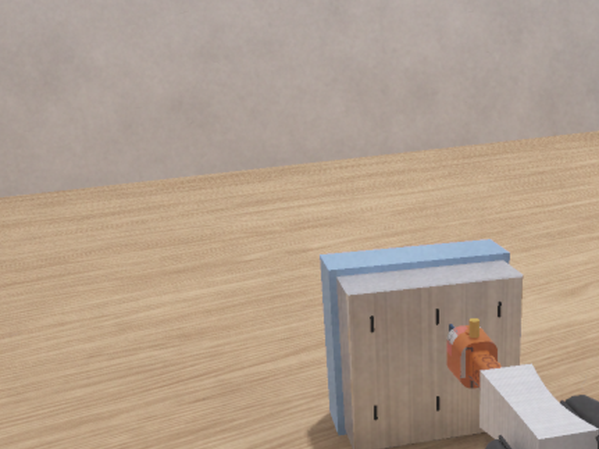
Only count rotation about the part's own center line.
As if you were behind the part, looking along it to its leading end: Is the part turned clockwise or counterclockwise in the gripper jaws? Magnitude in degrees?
Clockwise, 23 deg

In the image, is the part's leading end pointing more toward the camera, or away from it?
Away

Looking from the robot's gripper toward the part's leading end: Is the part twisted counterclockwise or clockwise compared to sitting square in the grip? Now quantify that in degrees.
Clockwise, 23 deg

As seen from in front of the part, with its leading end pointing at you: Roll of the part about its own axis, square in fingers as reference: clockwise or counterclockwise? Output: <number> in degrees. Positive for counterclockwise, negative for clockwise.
+23

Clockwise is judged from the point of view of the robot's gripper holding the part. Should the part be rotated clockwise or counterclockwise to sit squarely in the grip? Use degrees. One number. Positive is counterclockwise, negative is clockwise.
+23
